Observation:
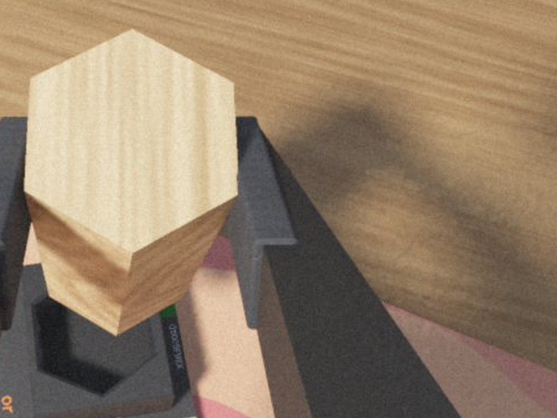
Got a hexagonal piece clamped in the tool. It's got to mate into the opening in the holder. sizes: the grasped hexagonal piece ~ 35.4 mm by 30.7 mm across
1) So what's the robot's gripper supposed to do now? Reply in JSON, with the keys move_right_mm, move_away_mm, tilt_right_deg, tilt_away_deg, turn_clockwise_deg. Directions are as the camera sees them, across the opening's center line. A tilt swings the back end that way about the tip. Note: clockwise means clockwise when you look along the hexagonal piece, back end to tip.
{"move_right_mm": -6.4, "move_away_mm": -4.1, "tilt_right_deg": -1, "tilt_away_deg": 9, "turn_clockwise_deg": -9}
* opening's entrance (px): [94, 327]
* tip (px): [116, 258]
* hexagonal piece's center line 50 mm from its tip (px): [125, 191]
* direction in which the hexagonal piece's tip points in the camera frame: [-0.05, 0.37, 0.93]
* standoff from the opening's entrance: 38.0 mm
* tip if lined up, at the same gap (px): [89, 276]
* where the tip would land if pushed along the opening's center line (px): [117, 311]
